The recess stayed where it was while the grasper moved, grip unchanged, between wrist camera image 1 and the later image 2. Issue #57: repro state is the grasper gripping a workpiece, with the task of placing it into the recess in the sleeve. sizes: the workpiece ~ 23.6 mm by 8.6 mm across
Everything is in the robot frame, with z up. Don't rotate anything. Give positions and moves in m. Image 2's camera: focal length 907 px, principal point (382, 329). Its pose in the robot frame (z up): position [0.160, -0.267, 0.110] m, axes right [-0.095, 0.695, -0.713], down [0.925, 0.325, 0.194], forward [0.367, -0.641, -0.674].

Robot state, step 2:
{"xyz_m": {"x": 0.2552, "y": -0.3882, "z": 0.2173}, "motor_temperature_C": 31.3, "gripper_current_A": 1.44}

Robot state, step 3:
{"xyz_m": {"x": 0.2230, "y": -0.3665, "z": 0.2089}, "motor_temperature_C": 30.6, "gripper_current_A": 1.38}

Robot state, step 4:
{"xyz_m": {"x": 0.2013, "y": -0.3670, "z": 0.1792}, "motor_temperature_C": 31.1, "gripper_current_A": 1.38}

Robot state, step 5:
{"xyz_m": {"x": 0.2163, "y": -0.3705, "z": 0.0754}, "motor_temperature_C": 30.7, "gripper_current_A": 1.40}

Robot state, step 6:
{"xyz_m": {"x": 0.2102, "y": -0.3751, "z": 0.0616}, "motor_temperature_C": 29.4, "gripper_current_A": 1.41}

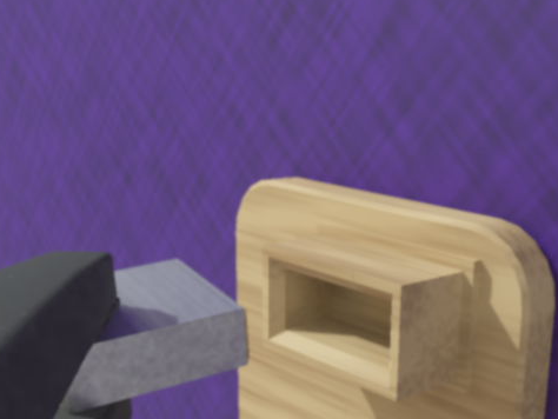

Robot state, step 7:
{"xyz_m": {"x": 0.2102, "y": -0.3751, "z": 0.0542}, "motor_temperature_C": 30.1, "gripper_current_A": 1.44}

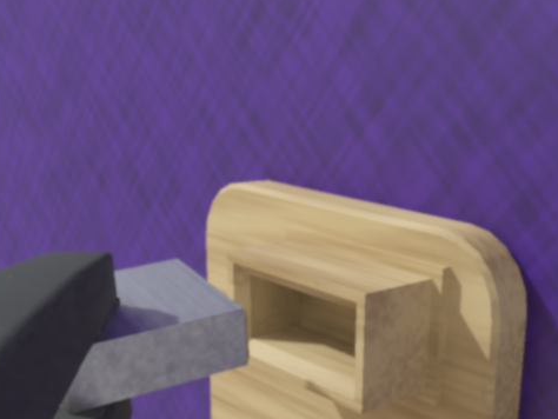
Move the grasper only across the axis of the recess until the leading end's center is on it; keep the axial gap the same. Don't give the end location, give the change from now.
{"x": 0.0052, "y": 0.0017, "z": 0.0000}

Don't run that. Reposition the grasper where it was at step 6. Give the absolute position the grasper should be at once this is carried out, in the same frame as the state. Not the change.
{"x": 0.2102, "y": -0.3751, "z": 0.0616}

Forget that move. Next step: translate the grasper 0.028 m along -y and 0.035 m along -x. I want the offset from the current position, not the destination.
{"x": -0.0350, "y": -0.0280, "z": 0.0000}
